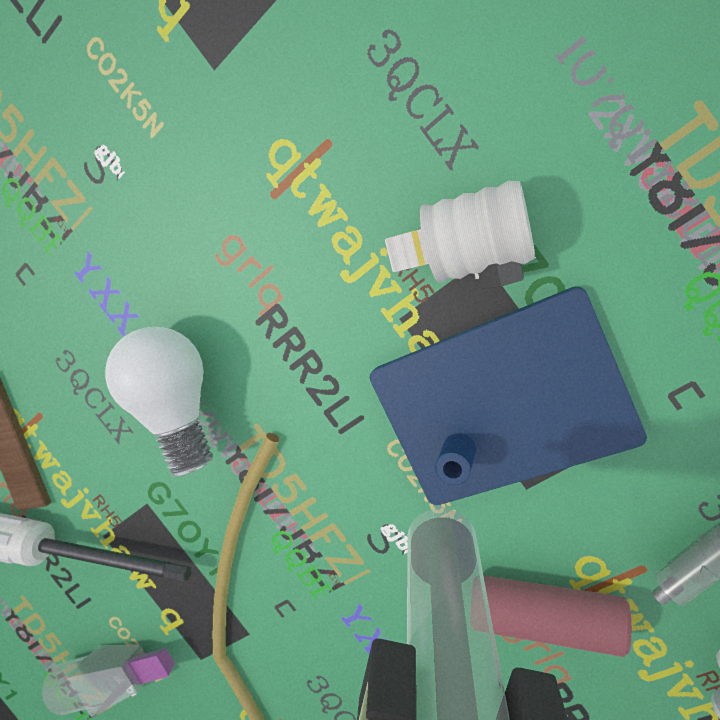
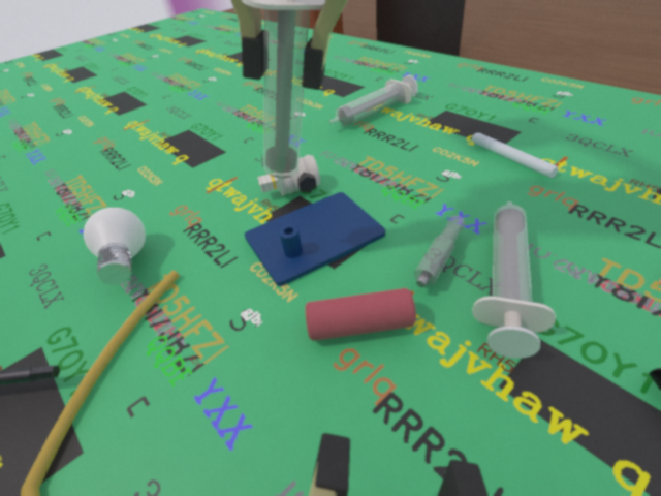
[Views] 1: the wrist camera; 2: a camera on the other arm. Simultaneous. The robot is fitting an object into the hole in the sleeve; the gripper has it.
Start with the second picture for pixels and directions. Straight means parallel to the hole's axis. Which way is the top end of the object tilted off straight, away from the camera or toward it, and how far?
Toward the camera, 3.3 degrees
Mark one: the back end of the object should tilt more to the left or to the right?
left
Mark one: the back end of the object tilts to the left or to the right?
right
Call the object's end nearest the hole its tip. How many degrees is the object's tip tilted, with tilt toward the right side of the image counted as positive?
-12.0°
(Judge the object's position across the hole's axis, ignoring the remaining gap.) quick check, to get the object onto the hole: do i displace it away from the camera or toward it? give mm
toward the camera, 1.1 mm
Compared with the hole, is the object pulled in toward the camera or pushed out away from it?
Pushed out
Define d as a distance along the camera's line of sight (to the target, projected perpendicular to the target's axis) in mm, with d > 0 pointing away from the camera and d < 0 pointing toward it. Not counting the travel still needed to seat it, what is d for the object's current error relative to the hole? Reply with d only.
1.1
